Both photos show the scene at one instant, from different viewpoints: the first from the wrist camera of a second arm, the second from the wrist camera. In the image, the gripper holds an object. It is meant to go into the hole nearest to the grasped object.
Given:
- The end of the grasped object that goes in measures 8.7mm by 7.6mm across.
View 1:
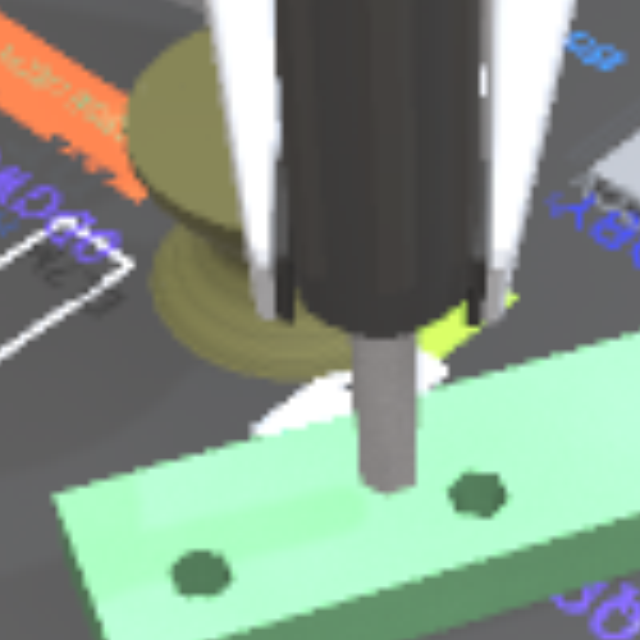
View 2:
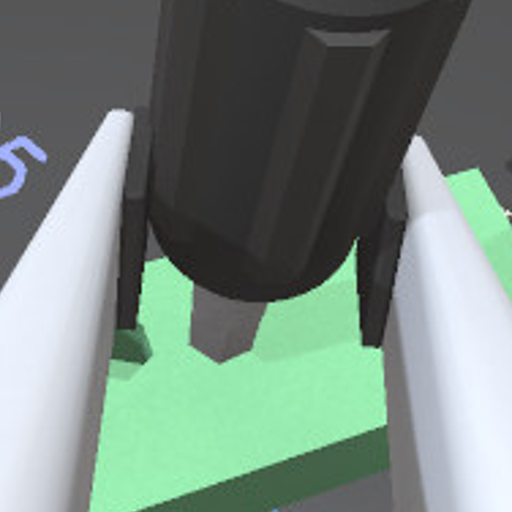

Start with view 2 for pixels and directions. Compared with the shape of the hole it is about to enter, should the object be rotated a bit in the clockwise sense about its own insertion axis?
No
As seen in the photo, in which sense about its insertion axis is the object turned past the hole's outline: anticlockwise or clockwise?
clockwise
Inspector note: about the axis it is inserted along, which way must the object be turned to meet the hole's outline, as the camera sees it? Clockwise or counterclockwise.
counterclockwise
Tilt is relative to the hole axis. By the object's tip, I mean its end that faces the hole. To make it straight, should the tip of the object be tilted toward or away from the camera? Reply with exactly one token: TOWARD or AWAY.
TOWARD
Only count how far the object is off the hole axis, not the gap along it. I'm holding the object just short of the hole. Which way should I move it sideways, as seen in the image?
Left.
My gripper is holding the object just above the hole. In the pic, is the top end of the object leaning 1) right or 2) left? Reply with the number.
1
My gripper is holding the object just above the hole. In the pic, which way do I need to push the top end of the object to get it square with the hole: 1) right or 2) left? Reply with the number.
2
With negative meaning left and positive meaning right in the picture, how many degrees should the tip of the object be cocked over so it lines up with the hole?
3°
